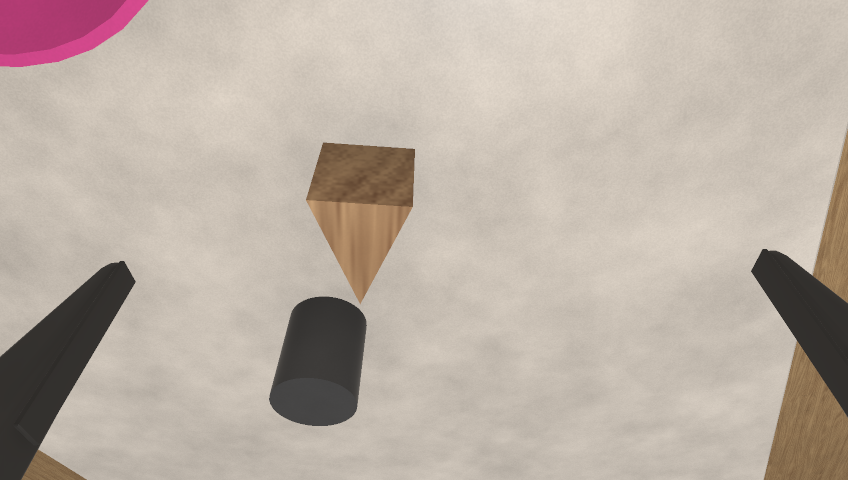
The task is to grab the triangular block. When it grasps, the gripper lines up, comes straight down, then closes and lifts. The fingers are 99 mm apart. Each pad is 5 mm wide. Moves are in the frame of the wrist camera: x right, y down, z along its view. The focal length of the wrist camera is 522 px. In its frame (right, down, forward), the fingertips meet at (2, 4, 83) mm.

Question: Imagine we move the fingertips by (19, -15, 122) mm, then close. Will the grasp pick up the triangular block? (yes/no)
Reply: no

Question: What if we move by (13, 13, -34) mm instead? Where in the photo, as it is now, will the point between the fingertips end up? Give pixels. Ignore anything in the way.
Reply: (590, 426)
